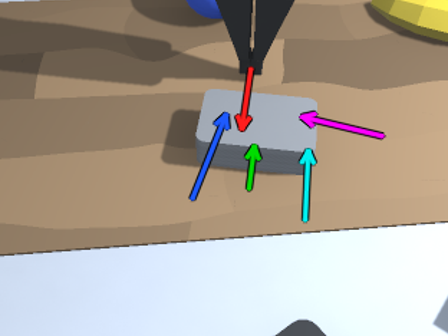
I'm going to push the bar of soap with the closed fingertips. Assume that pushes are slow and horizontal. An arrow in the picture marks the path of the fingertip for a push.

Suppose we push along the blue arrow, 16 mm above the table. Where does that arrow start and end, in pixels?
From (192, 198) to (226, 115)

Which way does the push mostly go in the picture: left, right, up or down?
up

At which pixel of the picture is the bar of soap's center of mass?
(257, 130)

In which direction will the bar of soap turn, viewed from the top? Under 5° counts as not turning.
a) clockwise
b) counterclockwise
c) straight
a
